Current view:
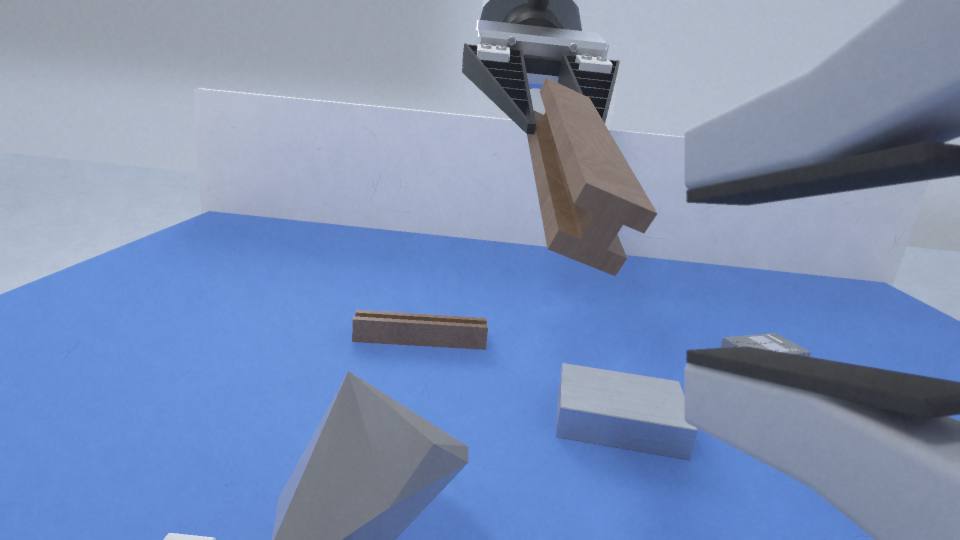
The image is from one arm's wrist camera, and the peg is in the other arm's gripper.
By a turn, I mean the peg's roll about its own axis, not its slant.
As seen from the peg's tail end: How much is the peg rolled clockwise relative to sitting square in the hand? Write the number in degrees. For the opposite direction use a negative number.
-18

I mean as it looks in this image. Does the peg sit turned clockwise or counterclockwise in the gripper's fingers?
clockwise

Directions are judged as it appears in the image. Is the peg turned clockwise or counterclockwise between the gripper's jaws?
clockwise

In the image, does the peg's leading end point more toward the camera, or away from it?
toward

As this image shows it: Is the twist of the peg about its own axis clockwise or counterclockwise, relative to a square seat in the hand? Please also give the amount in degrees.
18° clockwise
